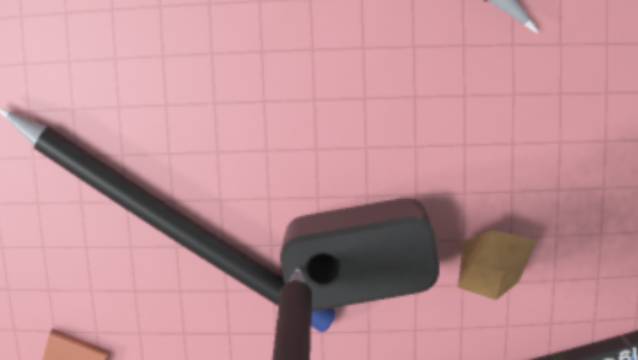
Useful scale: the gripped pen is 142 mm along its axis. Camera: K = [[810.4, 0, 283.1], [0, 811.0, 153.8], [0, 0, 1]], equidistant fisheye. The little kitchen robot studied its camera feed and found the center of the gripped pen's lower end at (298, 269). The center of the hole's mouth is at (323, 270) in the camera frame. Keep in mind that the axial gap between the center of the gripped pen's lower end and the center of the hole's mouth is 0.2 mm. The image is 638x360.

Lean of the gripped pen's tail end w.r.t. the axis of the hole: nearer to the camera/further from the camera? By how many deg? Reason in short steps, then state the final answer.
If it were straight, the gripped pen would be seen about 20° from end-on
It's seen about 23° from end-on
Its tail end leans 23 - 20 = 3° further from the camera, so its leading end points nearer to the camera
Answer: further, 3 degrees
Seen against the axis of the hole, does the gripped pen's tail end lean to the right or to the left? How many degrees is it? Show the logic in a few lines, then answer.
Leading end at (298, 269)
50 mm back along its center line: (292, 341)
If it were straight, that would be at (288, 332)
The difference has a component of 4.6 px to the right
At about 3.77 px/mm, that's 4.6 / 3.77 = 1.2 mm
Its tail end leans asin(1.2 / 50) = 1° that way, so its leading end points to the left
Answer: right, 1 degree
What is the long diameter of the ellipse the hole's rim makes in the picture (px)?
33 px
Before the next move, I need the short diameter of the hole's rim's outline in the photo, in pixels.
31 px
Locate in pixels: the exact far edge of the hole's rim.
(321, 285)
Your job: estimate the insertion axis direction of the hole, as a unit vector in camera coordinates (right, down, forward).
[0.07, -0.20, 0.98]
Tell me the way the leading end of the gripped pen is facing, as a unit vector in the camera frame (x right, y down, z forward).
[0.05, -0.25, 0.97]
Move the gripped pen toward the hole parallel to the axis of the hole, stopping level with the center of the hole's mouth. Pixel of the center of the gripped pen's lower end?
(298, 269)
